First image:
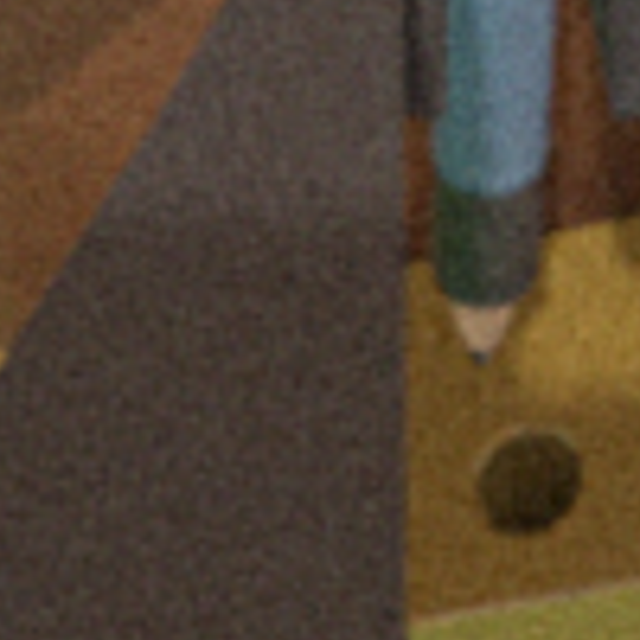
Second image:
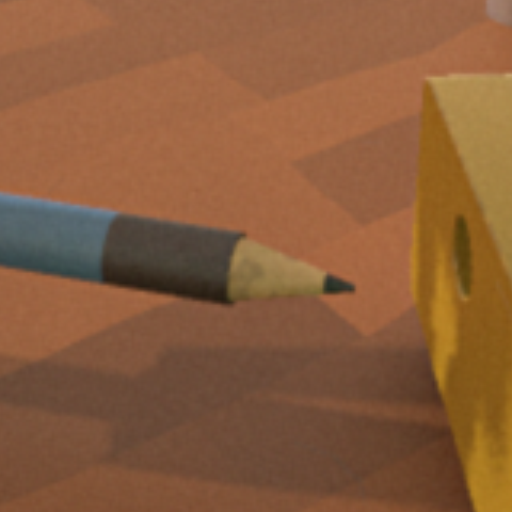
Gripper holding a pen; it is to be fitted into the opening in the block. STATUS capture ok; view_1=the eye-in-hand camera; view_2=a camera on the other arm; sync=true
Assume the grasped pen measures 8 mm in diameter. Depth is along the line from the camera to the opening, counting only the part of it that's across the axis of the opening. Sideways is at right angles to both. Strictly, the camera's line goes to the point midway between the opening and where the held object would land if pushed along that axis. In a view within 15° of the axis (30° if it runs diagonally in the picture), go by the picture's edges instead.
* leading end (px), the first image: [480, 361]
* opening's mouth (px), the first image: [526, 480]
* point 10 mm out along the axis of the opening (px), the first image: [486, 411]
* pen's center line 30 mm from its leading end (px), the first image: [489, 116]
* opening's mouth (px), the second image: [461, 256]
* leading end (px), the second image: [354, 288]
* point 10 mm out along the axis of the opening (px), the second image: [368, 261]
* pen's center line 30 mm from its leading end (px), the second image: [85, 243]
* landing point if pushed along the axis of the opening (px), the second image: [459, 283]
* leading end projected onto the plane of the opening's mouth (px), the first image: [526, 439]
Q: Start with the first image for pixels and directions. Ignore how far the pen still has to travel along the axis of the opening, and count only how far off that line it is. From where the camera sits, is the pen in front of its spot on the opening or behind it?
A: behind
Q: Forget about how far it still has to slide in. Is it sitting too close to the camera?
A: No
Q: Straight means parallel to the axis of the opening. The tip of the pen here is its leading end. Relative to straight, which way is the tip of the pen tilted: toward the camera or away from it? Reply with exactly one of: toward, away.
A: away
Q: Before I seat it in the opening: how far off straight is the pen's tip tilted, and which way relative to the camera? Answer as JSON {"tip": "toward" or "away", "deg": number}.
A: {"tip": "away", "deg": 10}
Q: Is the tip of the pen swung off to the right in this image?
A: No.
